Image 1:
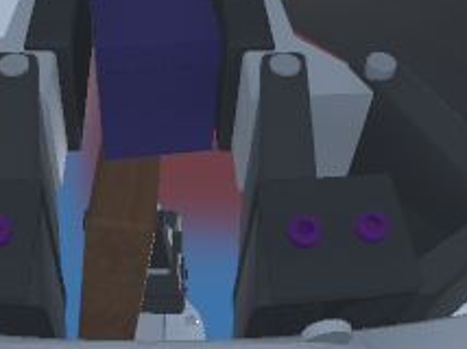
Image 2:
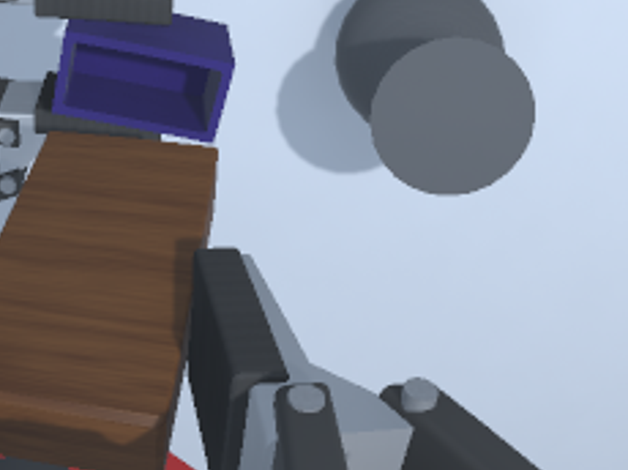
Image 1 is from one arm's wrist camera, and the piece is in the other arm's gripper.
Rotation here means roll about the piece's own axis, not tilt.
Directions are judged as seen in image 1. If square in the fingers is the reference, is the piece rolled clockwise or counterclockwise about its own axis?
clockwise

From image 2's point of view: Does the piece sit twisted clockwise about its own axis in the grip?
no

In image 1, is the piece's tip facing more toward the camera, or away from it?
toward
